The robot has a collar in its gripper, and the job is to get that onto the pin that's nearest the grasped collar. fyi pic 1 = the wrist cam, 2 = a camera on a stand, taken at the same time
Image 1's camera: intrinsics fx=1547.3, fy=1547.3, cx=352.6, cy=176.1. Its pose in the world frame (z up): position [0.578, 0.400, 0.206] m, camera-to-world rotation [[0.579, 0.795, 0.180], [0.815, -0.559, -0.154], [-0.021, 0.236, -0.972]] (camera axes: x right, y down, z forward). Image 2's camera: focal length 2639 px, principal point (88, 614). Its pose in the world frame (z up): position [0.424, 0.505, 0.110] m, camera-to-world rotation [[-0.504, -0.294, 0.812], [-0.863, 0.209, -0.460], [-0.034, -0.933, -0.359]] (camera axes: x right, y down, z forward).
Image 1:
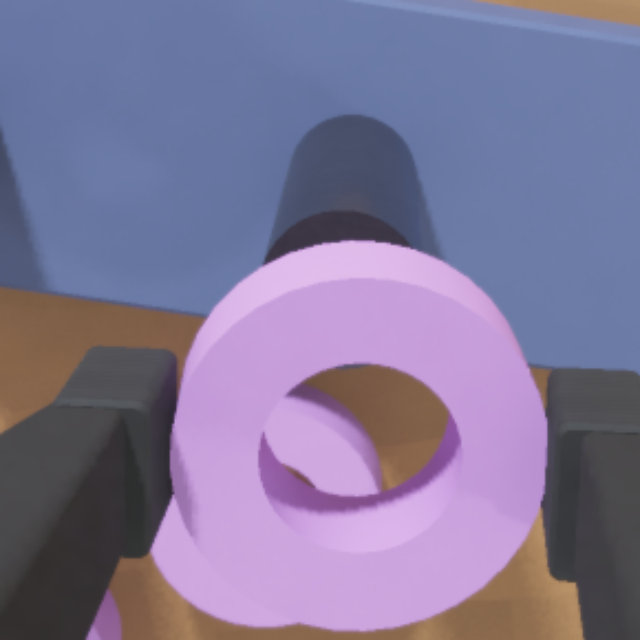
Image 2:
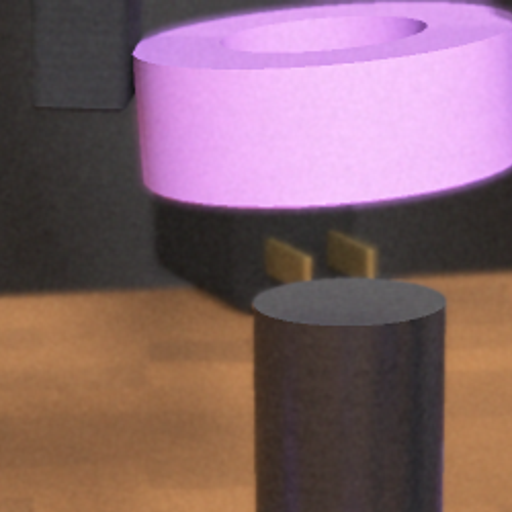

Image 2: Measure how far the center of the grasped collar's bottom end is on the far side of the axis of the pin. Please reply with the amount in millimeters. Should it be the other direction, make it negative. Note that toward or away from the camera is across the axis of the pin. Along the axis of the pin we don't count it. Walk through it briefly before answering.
Image 2: leading end at (331, 166), pin at (349, 300)
Image 1: leading end at (355, 408), pin at (341, 290)
Let g be the gap along the axis, d the offset away from image 2's camera, and s the offset to the right in image 2
s ≈ -1.6 mm
In image 2 it looks 12.5 mm out along the axis: 0.97 g + 0.25 d = 12.5
In image 1 it looks 11.7 mm out along the axis: 0.31 g + 0.95 d + 0.09 s = 11.7
Solving: g = 10.6 mm, d = 9.0 mm
Answer: 9.0

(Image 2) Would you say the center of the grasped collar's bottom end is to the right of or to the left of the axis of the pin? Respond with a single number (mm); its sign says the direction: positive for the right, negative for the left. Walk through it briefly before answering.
Leading end at (331, 166), pin at (349, 300)
Gap along the axis ≈ 10.6 mm
Pushed straight on, it lands at (331, 277)
Its miss has a component of 17.5 px to the left
Scale that way ≈ 10.76 px/mm
Offset = 17.5 / 10.76 = 1.6 mm
Answer: -1.6

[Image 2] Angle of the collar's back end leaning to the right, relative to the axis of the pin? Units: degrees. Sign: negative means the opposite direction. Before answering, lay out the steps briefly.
Leading end at (331, 166)
10 mm back along its center line: (324, 58)
If it were straight, that would be at (331, 58)
The difference has a component of 6.4 px to the left
At about 10.89 px/mm, that's 6.4 / 10.89 = 0.6 mm
Its back end leans asin(0.6 / 10) = 3° that way, so its leading end points to the right
Answer: -3
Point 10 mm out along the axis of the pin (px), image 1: (339, 321)
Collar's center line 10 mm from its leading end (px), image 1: (359, 449)
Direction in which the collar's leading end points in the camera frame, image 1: [-0.04, -0.24, 0.97]
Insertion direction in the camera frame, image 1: [0.02, -0.24, 0.97]
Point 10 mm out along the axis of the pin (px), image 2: (349, 193)
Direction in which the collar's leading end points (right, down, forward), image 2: [0.09, 0.93, 0.35]
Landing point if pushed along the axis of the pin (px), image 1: (357, 371)

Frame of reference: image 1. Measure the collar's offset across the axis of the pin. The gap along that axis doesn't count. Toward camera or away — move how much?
8.9 mm toward the camera.

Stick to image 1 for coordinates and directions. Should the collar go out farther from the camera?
No
